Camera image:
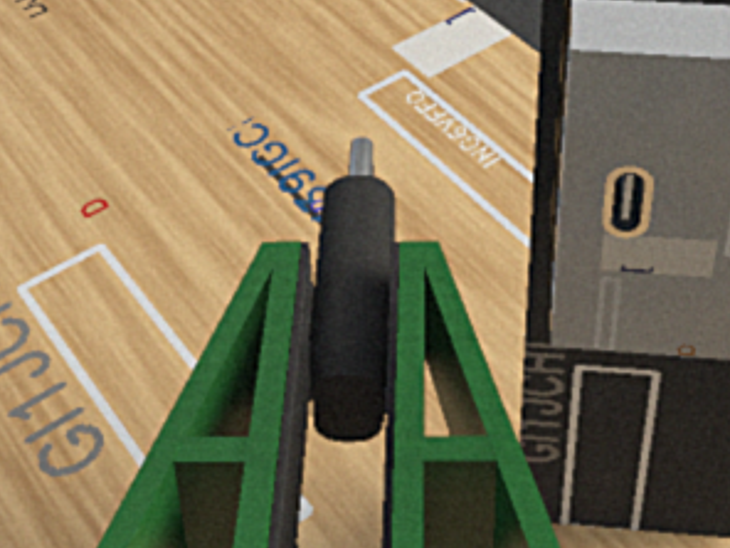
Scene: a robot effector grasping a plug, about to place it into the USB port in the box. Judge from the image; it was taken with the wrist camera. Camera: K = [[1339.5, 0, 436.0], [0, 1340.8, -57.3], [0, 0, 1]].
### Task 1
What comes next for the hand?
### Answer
Swing the plug's tail end 6° left and 3° farther from the camera, pivoting on its tip. Shift the plug 28.6 mm right and 4.2 mm farther from the camera. Then guide it straight in.
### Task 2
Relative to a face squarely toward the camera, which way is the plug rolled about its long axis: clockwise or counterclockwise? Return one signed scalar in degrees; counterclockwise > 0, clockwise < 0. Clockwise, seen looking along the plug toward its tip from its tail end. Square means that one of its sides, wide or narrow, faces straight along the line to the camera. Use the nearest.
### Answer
+4
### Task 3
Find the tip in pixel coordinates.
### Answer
(362, 164)
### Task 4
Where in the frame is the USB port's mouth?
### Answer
(627, 202)
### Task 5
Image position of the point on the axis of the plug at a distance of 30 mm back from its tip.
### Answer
(348, 396)
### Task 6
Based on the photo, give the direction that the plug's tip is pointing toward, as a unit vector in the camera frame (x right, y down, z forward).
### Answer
[0.00, -0.54, 0.84]
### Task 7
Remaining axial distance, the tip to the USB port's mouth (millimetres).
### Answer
2.0 mm
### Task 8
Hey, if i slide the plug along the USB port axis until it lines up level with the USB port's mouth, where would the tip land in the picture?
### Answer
(365, 151)
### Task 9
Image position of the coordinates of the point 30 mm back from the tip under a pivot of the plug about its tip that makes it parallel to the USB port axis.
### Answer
(315, 405)
